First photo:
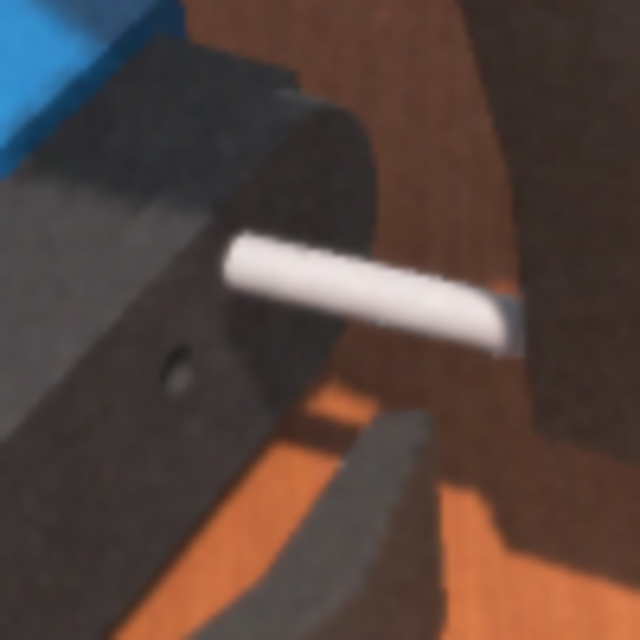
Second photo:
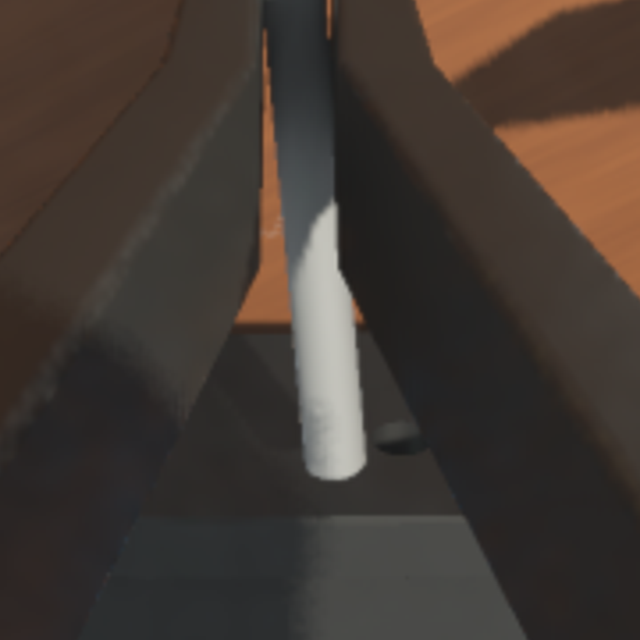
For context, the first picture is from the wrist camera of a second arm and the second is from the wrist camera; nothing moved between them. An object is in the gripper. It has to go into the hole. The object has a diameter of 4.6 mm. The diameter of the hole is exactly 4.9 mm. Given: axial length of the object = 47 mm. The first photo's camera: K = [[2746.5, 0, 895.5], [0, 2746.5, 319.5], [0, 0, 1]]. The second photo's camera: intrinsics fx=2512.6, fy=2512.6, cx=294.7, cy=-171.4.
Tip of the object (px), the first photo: (236, 261)
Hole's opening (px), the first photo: (176, 371)
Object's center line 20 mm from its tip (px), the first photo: (469, 316)
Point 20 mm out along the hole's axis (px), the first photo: (397, 439)
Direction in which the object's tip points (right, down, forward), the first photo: [-0.96, -0.22, 0.17]
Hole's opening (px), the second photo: (401, 438)
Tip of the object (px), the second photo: (335, 464)
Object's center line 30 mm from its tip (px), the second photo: (303, 107)
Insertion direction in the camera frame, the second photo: [0.01, 0.95, 0.33]
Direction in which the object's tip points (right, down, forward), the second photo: [0.08, 0.94, 0.32]
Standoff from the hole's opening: 3.3 mm
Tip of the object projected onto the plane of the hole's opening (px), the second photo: (335, 501)
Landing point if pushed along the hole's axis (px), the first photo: (200, 250)
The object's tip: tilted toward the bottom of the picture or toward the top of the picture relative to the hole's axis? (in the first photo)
Down
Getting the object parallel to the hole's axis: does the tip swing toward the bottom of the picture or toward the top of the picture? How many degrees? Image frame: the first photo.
Up, 3 degrees
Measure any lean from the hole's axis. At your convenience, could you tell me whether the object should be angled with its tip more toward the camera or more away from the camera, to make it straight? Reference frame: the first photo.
Away
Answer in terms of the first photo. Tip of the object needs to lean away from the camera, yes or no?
Yes
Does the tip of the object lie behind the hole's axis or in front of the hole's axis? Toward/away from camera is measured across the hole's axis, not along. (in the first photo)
In front
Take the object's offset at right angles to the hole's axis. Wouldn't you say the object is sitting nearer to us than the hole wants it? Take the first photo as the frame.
Yes
